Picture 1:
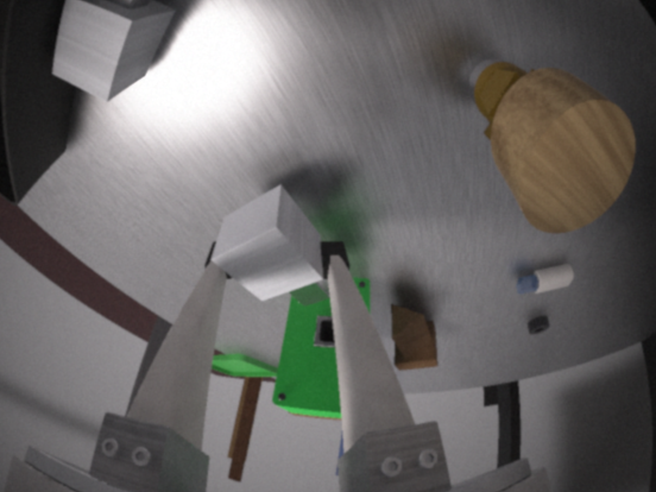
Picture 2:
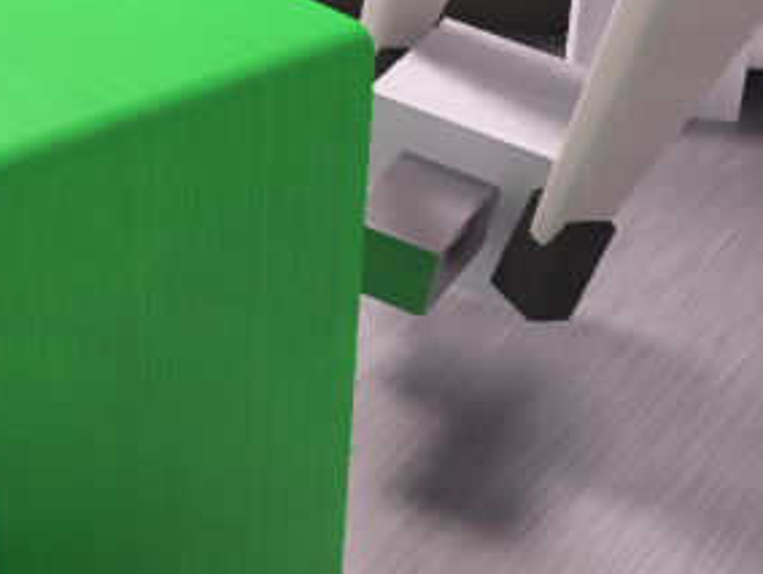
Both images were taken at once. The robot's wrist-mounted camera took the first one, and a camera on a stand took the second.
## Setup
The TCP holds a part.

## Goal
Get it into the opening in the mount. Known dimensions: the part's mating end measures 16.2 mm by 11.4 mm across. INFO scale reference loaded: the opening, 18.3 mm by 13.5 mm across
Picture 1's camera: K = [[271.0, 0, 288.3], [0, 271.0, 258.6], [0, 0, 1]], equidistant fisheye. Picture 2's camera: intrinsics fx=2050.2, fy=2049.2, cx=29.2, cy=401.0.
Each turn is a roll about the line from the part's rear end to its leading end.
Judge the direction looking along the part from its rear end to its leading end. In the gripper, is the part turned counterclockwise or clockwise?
Clockwise
